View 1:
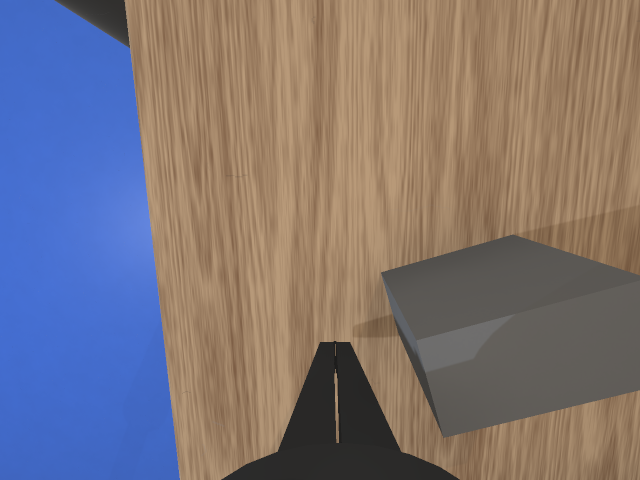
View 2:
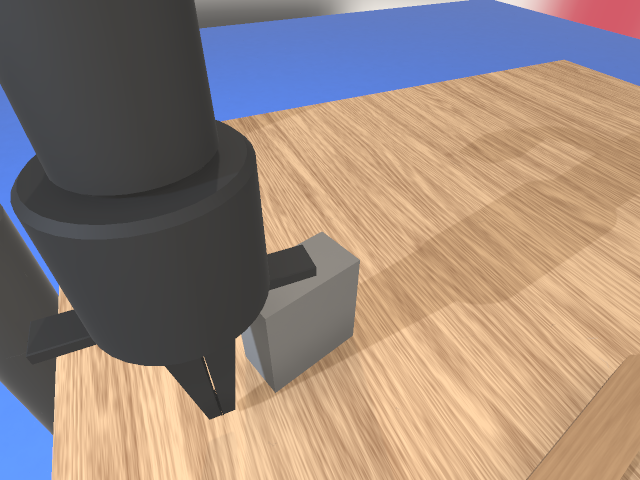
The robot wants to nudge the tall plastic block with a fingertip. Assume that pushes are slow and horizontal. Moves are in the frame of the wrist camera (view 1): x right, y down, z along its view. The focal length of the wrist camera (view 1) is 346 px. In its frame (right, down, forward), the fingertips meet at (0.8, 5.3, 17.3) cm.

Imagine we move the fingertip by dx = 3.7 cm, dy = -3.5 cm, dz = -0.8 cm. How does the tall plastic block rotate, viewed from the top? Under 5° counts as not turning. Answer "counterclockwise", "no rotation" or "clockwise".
clockwise
